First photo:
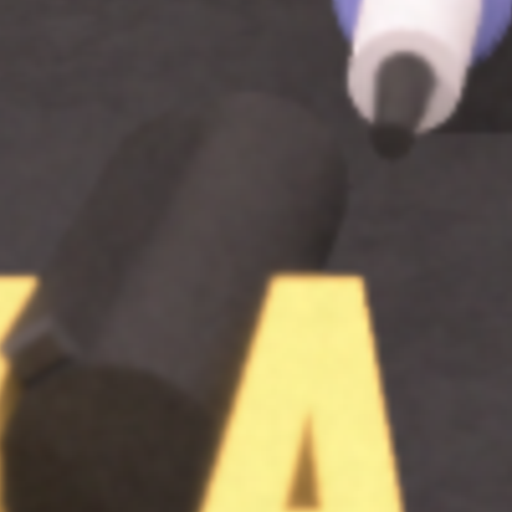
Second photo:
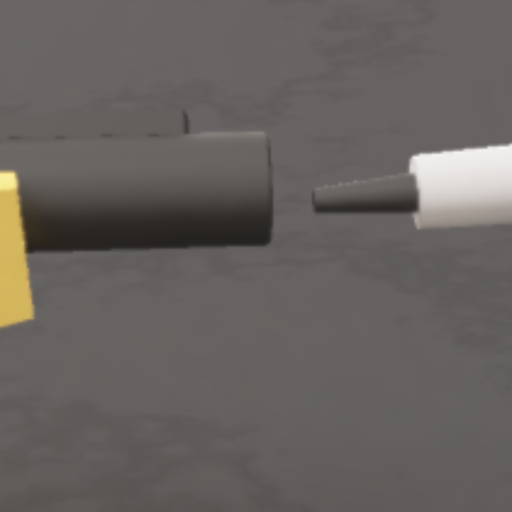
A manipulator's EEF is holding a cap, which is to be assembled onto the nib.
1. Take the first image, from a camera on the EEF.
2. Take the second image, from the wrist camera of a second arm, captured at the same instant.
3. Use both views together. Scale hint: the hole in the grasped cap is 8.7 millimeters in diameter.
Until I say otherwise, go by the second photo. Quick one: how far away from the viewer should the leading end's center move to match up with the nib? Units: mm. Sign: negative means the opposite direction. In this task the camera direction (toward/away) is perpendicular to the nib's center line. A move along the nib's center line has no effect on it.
-8
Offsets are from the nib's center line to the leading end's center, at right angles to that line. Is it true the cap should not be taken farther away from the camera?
Yes
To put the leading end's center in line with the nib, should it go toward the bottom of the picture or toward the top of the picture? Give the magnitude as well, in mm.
Down, 2 mm
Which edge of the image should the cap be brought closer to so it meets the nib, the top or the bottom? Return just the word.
bottom
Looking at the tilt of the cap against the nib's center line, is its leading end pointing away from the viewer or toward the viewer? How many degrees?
Toward, 2°
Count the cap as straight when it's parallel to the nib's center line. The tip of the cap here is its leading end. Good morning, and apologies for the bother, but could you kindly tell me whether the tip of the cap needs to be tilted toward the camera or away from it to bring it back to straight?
Away
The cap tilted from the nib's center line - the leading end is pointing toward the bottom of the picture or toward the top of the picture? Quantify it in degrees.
Down, 3°
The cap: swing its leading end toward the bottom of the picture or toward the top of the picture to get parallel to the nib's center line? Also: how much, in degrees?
Up, 3°
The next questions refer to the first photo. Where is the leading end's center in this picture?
(254, 182)
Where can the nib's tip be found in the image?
(392, 141)
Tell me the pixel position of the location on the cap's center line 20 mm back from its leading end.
(189, 316)
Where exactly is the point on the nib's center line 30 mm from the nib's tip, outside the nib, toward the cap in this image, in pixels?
(343, 366)
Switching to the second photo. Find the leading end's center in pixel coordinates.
(268, 188)
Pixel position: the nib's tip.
(313, 201)
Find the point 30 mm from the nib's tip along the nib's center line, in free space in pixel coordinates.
(4, 227)
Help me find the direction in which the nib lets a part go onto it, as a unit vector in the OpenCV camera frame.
[0.98, -0.08, 0.15]
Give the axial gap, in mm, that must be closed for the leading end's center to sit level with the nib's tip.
4 mm
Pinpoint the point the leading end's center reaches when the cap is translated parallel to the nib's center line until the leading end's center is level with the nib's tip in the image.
(303, 185)
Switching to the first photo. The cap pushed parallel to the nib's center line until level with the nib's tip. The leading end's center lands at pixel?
(261, 159)
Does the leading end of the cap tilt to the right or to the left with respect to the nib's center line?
Right
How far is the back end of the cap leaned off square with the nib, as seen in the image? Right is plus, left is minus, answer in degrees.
-3°
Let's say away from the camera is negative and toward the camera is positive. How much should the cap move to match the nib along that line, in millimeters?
+3 mm
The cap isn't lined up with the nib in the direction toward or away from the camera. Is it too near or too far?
Too far
